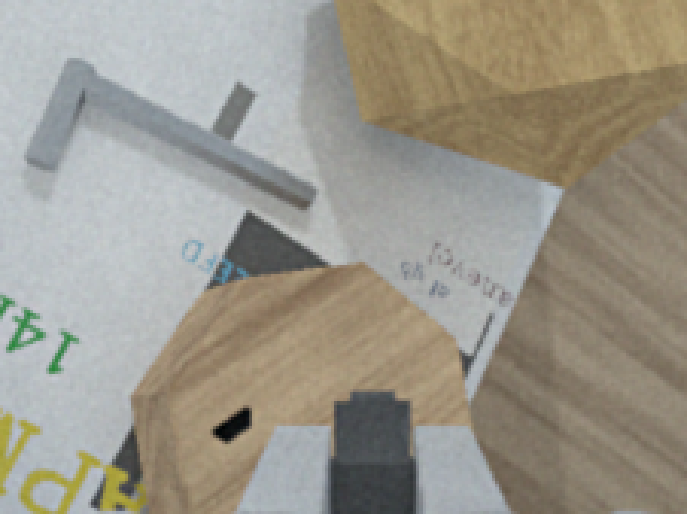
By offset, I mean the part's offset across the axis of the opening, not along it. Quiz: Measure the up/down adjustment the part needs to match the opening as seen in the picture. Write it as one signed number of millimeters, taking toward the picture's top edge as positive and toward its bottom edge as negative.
-3.3 mm
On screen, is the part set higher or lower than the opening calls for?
higher
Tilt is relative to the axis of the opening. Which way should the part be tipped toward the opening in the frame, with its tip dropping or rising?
dropping
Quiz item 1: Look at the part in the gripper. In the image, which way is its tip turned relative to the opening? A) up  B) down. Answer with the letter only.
A
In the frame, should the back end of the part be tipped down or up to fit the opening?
up
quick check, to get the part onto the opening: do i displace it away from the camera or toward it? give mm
toward the camera, 13.0 mm
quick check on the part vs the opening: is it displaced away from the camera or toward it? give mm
away from the camera, 13.0 mm
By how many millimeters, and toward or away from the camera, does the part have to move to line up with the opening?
13.0 mm toward the camera.
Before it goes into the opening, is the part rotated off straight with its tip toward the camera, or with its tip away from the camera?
It's rotated with its tip away from the camera.
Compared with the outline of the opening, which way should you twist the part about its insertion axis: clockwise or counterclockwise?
Twist it counterclockwise.
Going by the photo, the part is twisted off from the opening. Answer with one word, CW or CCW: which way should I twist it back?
CCW
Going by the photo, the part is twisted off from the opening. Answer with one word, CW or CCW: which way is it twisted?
CW
